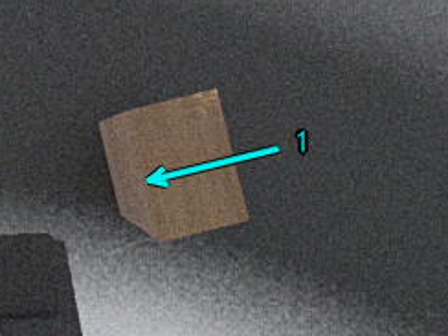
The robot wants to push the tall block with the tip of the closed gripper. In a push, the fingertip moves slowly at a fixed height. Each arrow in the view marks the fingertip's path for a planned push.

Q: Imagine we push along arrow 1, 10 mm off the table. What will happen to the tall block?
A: It slides, and turns clockwise by about 35° (seen from above).
